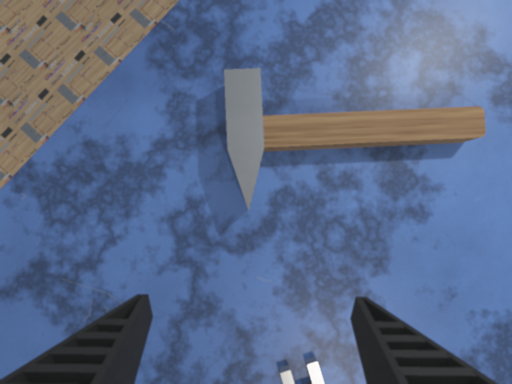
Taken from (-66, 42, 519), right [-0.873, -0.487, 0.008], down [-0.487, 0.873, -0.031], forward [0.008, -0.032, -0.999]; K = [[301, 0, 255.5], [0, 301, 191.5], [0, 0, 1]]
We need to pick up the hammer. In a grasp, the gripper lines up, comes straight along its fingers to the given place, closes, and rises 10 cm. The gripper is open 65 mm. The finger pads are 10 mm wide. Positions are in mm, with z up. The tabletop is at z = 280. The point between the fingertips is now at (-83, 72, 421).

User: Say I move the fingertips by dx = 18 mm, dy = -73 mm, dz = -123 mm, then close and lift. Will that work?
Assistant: No

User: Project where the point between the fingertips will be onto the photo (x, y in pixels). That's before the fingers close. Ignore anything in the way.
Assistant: (280, 149)
